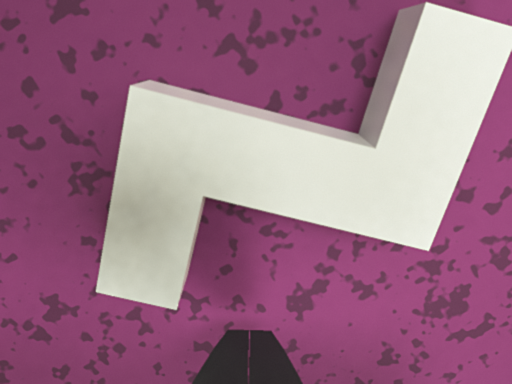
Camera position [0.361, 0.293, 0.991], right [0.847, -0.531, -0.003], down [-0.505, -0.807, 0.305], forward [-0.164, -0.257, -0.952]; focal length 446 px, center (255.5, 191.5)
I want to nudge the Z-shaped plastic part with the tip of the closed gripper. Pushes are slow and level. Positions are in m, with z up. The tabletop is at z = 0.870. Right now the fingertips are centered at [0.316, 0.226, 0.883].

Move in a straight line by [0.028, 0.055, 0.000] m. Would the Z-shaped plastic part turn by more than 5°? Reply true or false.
true

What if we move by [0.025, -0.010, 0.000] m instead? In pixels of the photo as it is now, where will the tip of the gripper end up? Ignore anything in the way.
[343, 329]

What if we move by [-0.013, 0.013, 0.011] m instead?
[178, 356]
